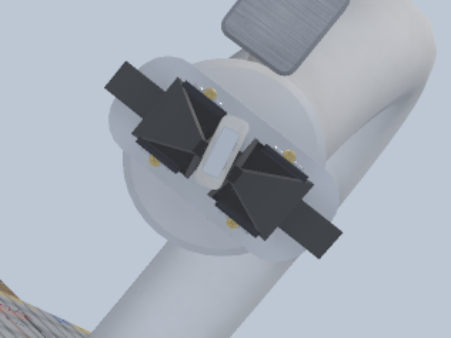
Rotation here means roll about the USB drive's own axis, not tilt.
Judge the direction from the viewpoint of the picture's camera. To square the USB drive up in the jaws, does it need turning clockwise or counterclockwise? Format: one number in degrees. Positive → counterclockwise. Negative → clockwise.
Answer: -14

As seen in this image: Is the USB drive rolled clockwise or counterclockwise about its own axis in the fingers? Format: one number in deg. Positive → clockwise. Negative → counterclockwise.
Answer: -14
